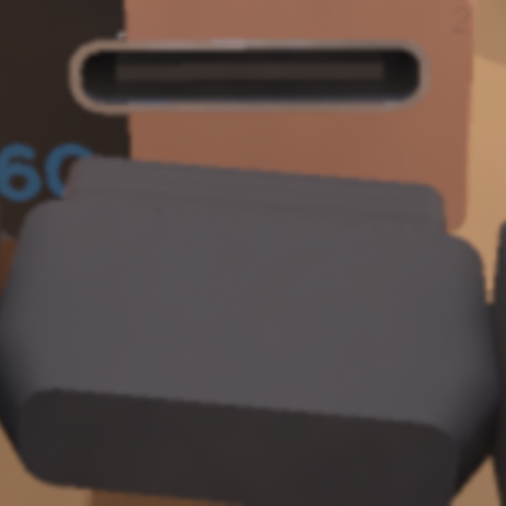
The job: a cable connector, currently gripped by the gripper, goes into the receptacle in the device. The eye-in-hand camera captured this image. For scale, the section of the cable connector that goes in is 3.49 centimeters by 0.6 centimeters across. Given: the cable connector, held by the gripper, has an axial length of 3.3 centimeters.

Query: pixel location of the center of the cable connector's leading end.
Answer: (255, 195)
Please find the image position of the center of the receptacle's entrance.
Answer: (249, 76)
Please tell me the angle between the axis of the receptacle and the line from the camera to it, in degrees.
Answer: 32
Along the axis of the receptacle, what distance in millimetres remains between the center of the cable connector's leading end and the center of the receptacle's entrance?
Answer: 20.1 mm
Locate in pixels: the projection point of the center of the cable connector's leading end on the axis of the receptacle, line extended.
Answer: (253, 194)
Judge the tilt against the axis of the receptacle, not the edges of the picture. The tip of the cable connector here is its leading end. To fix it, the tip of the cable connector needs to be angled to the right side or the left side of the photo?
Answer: It needs to be angled to the left side.
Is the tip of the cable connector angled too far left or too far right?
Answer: Too far right
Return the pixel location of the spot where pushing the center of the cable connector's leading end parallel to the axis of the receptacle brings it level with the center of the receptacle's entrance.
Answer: (251, 77)
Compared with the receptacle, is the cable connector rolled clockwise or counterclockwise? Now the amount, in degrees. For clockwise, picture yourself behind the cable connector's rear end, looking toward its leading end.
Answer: 3 degrees clockwise
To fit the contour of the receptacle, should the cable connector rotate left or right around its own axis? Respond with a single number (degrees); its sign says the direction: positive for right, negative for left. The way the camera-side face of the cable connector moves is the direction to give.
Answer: -3
